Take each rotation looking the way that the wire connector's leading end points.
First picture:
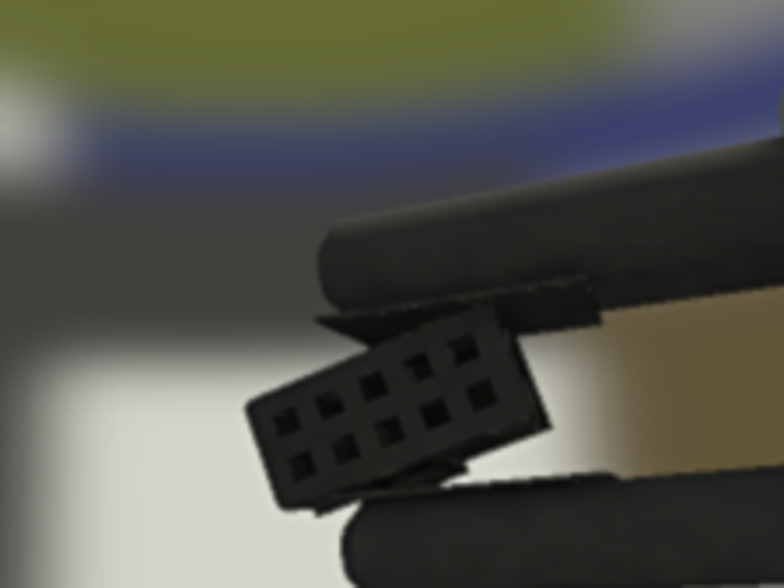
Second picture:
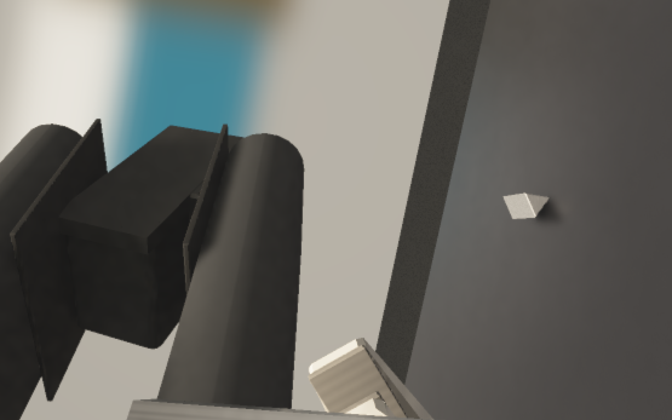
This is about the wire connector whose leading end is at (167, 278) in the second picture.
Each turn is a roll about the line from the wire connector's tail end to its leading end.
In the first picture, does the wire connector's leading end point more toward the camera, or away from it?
Toward
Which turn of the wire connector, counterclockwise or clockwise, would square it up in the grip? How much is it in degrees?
16° counterclockwise
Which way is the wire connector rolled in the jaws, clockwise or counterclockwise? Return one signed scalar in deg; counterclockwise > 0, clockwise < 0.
-16
